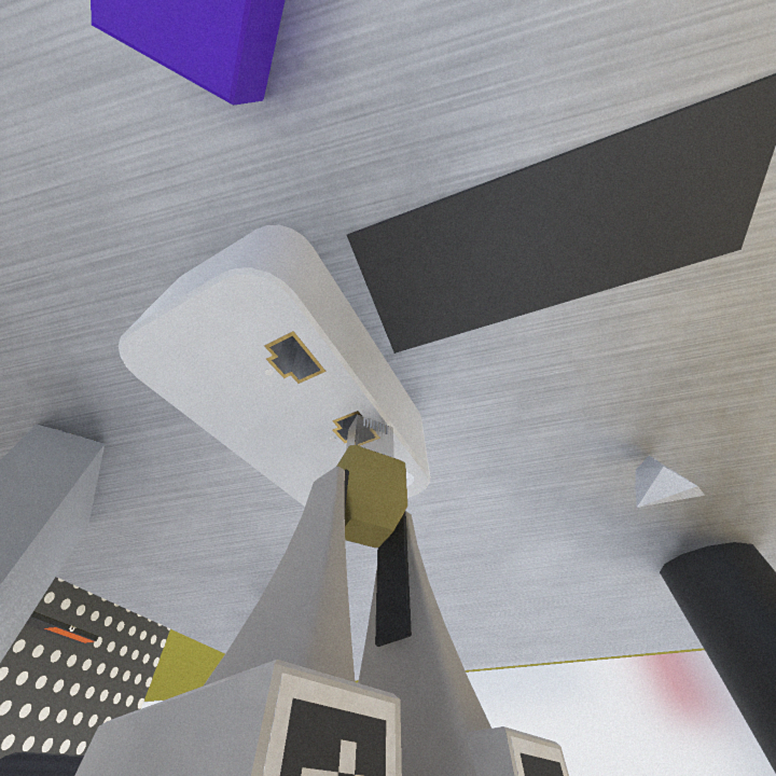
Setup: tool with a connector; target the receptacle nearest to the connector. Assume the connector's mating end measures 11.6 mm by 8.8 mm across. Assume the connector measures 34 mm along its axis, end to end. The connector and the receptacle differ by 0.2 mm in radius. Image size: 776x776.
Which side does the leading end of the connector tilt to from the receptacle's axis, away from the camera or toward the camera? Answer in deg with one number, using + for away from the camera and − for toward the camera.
4
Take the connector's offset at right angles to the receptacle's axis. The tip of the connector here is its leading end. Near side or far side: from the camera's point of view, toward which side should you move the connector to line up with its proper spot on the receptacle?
Far side
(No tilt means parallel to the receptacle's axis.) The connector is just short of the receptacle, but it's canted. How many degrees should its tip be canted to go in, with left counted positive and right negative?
+2°
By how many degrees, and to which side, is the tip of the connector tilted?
2° to the right
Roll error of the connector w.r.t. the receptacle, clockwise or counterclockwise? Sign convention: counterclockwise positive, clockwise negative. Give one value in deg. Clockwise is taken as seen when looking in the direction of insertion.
36
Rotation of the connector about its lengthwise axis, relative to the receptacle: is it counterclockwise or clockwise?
counterclockwise
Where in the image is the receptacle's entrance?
(356, 429)
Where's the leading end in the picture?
(371, 427)
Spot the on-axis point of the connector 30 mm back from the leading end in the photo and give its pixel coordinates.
(365, 518)
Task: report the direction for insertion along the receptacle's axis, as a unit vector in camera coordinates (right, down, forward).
[-0.04, -0.66, 0.75]
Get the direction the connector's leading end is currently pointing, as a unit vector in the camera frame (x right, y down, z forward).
[0.00, -0.60, 0.80]
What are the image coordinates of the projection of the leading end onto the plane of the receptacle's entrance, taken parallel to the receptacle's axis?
(371, 424)
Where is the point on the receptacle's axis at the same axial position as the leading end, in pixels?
(356, 433)
